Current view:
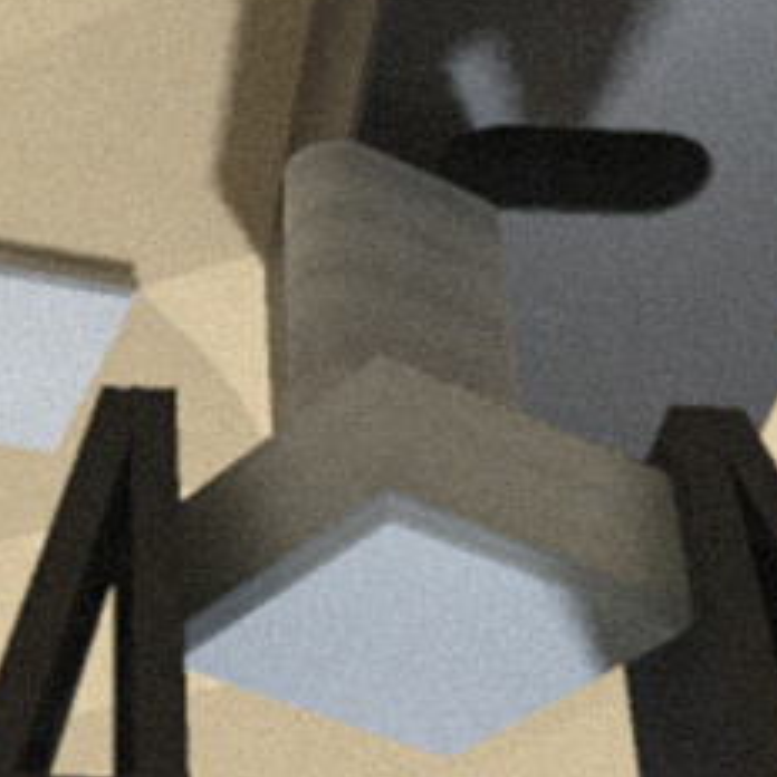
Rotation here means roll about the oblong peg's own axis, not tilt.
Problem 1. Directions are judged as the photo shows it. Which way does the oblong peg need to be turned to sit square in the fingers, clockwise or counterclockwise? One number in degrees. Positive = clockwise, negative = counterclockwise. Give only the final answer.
-29.6
